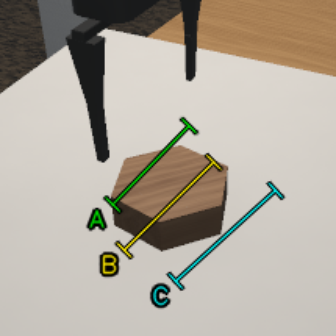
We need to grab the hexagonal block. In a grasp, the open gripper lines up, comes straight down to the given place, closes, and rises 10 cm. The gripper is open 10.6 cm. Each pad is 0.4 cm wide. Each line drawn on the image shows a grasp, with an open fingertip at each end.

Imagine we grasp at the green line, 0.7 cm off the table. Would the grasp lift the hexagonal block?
No
